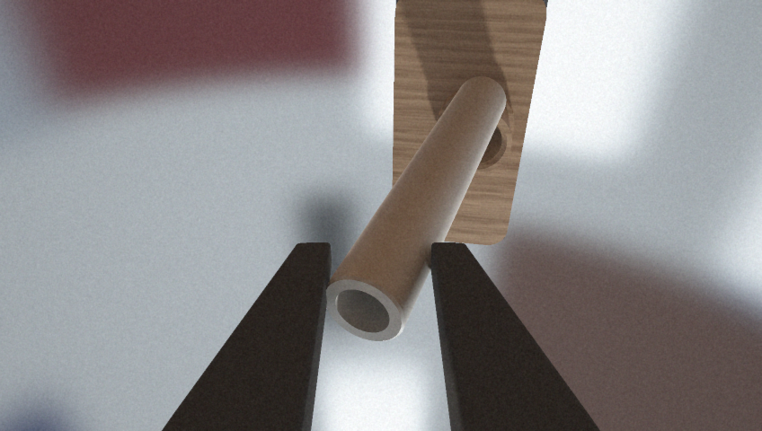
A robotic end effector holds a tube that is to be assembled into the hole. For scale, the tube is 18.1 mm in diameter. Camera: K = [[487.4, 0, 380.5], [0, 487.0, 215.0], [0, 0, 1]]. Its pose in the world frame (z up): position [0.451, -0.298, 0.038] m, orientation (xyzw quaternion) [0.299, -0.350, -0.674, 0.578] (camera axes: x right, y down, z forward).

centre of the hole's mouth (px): (475, 143)
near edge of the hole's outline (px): (474, 119)
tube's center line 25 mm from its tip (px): (464, 129)
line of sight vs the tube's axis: 25°
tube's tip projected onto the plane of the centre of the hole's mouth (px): (481, 94)
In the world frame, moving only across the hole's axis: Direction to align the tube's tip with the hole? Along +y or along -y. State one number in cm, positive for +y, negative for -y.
-0.01
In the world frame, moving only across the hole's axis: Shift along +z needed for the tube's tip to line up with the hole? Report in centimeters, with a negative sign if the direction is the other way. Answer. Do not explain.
2.04
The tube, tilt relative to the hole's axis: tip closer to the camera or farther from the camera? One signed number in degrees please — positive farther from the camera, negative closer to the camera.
0
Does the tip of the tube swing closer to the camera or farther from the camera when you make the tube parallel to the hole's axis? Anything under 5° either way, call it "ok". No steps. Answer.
ok
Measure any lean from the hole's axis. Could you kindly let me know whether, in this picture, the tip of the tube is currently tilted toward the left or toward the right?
The tip is tilted toward the right.
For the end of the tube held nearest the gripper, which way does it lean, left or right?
left
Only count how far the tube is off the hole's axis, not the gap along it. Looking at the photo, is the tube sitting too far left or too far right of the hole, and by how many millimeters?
Too far right, 2.6 mm
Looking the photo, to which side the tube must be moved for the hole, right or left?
Left
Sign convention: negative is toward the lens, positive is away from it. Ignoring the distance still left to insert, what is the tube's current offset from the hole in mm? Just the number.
-20.3
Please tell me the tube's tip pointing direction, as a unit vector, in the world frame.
[-0.97, -0.22, -0.03]
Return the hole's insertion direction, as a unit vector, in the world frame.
[-1.00, 0.00, 0.00]
